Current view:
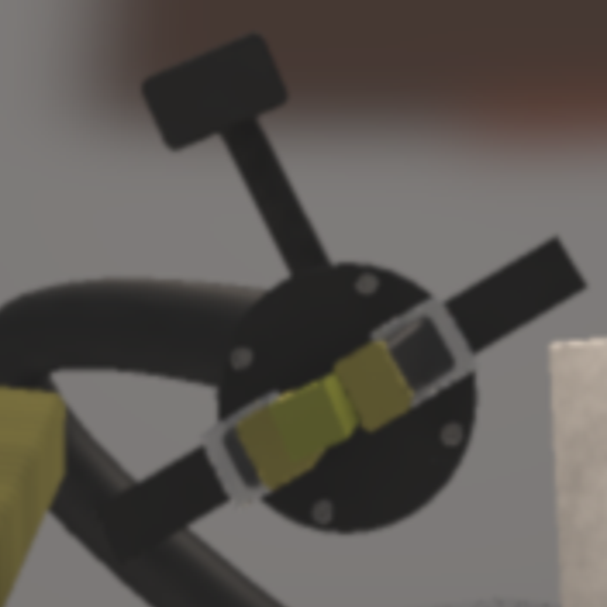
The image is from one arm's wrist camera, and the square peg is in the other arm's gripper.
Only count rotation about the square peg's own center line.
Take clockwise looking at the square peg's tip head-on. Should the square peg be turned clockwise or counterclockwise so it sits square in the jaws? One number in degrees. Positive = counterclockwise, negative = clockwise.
6
